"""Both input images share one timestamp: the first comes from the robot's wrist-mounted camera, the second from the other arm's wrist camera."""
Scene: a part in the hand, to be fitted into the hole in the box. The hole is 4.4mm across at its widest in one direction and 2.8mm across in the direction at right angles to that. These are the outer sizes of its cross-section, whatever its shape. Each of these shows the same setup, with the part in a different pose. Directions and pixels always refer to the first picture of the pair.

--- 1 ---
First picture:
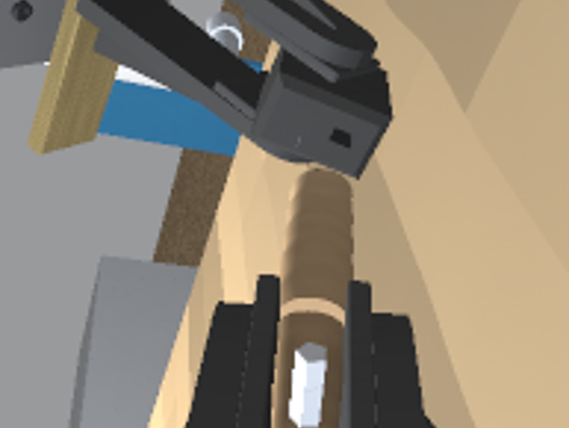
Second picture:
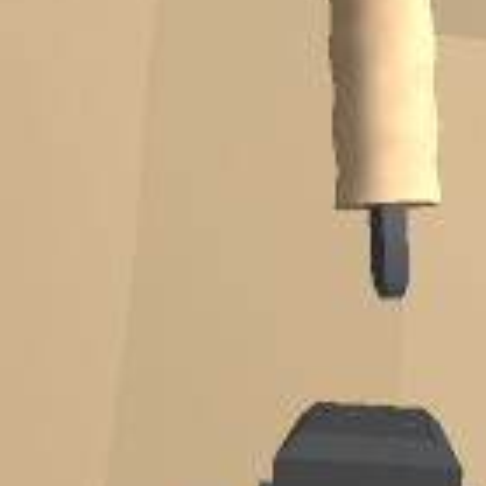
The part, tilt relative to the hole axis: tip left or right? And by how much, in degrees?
right, 0.3°
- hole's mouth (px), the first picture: (342, 138)

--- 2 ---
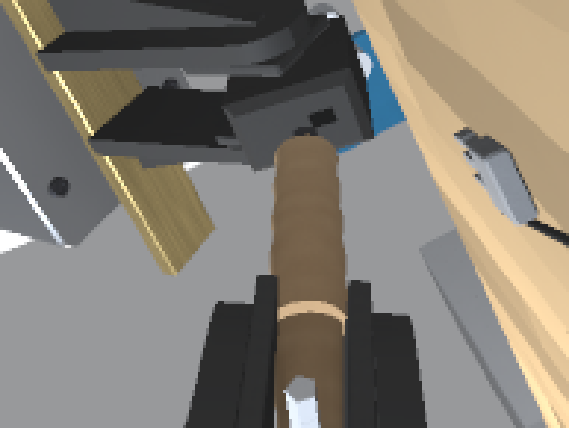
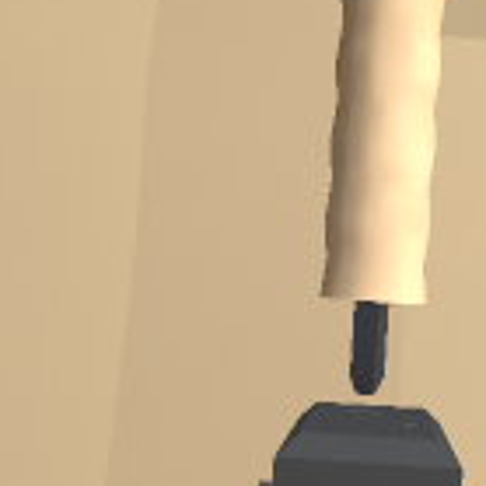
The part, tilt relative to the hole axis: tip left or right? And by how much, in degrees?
left, 0.3°
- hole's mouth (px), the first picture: (322, 118)
